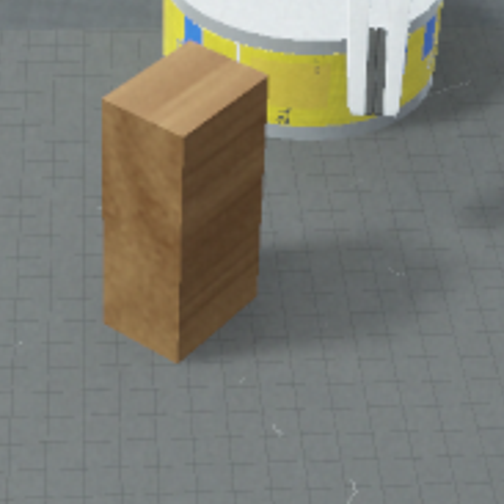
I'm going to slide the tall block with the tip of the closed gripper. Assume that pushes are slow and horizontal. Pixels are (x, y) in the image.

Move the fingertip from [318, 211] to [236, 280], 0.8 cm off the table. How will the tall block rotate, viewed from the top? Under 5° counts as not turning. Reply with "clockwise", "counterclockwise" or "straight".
clockwise
